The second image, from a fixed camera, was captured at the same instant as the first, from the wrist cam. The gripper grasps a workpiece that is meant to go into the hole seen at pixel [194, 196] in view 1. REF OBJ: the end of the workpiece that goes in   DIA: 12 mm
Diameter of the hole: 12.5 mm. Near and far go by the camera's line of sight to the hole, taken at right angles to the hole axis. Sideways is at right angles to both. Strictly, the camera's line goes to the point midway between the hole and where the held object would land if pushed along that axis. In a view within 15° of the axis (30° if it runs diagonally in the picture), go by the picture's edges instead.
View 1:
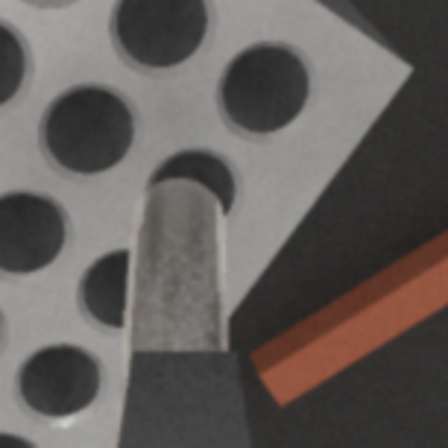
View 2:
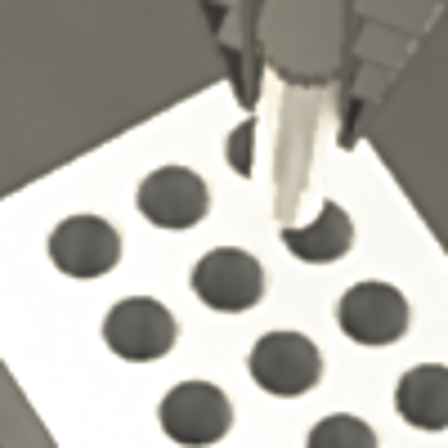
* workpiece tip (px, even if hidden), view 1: [178, 217]
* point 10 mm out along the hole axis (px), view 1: [207, 224]
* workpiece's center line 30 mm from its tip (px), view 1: [175, 329]
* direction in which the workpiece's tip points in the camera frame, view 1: [0.02, -0.56, 0.83]
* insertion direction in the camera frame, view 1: [-0.16, -0.53, 0.83]
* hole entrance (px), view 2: [317, 226]
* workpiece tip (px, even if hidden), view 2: [287, 195]
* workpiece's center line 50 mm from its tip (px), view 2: [300, 103]
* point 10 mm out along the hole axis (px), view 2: [323, 201]
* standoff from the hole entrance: 18.4 mm
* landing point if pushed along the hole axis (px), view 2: [278, 242]
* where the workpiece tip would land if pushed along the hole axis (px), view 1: [156, 165]
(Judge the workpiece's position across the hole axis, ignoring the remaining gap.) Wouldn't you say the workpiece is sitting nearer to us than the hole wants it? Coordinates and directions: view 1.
Yes
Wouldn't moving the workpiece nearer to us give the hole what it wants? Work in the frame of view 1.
No
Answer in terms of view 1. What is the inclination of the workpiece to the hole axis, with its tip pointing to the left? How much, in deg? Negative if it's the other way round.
-10
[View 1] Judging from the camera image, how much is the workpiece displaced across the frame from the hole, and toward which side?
3.2 mm toward the left
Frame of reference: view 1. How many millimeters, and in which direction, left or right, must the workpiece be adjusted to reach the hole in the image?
3.2 mm, right
